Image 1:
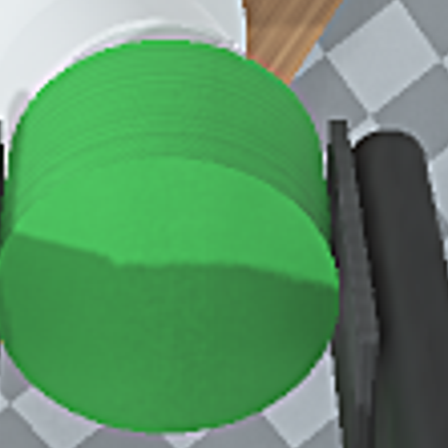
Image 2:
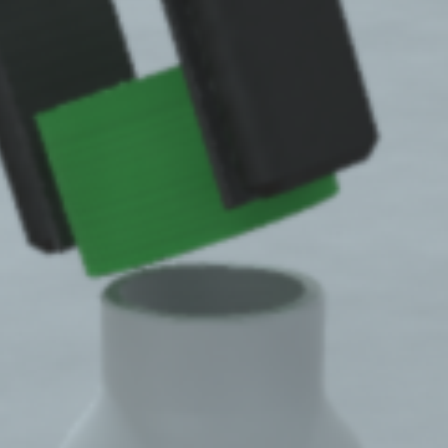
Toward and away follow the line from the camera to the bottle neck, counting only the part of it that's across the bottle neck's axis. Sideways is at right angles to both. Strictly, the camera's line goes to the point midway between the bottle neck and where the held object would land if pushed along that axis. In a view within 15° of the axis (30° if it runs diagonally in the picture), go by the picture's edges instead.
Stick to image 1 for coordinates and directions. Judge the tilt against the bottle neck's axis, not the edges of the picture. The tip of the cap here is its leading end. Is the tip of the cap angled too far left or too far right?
Too far right
